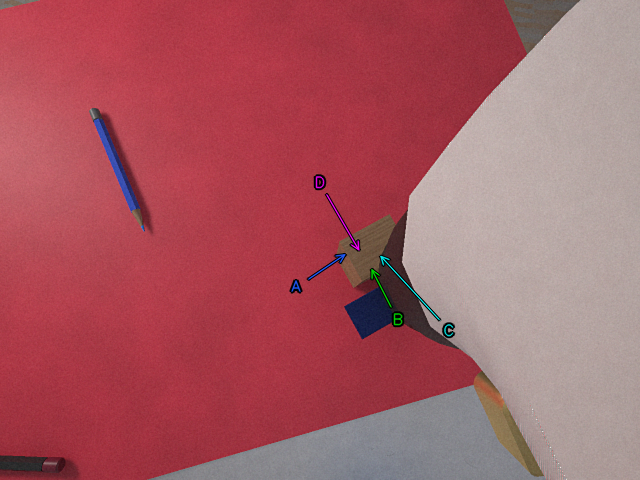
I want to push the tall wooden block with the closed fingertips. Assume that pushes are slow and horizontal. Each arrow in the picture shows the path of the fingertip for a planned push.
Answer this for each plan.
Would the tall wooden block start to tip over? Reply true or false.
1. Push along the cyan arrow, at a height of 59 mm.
true
